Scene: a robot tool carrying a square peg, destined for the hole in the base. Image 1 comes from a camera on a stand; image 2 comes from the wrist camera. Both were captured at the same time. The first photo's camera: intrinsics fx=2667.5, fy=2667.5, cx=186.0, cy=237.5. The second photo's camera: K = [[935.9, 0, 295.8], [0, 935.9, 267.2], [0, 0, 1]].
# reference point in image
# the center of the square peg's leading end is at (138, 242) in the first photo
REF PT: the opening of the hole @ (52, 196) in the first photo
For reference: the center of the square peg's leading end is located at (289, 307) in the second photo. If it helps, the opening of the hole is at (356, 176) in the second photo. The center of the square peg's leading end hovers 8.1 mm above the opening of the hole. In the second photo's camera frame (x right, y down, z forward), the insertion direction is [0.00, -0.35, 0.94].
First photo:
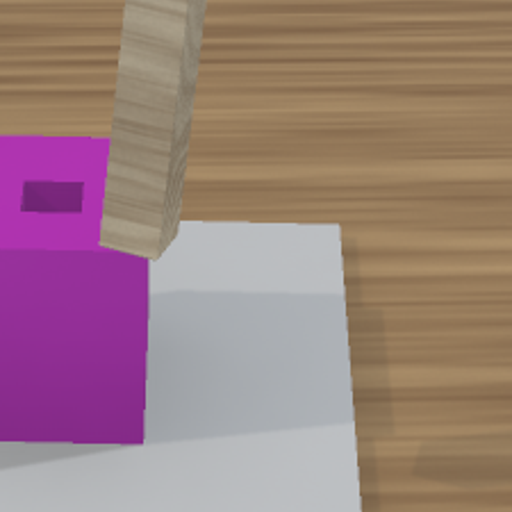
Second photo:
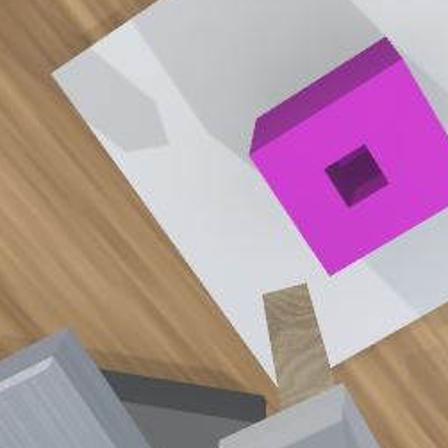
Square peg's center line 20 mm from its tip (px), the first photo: (151, 132)
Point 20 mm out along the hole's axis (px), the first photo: (51, 95)
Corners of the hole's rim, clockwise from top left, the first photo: (23, 180), (83, 182), (81, 213), (20, 211)
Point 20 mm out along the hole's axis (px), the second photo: (362, 202)
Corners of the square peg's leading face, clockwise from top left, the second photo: (264, 294), (304, 284), (314, 320), (274, 331)
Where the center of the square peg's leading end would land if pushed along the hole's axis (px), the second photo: (289, 294)
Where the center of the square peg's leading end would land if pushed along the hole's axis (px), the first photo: (137, 283)
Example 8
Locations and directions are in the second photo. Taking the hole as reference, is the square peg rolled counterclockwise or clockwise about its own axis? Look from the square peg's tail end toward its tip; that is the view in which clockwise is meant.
Clockwise
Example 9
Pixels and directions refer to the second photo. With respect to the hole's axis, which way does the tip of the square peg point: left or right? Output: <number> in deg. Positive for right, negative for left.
-6
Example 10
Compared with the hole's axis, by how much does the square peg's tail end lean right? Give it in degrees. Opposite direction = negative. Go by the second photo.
+6
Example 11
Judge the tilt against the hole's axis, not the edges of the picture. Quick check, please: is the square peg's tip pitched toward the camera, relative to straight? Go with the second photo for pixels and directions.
Yes
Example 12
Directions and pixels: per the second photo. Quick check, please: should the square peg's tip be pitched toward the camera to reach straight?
No
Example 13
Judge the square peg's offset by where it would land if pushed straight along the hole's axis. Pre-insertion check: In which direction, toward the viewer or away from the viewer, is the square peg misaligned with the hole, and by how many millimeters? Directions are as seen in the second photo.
Away from the viewer, 26.4 mm
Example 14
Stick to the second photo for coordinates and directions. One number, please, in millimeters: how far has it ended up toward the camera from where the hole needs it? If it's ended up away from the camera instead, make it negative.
-26.4 mm
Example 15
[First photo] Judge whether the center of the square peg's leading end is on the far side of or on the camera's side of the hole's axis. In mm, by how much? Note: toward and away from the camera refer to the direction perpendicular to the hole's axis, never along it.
27.9 mm to the camera's side
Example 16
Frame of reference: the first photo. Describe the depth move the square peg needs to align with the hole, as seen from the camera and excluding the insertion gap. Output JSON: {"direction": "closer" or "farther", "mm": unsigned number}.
{"direction": "farther", "mm": 27.9}
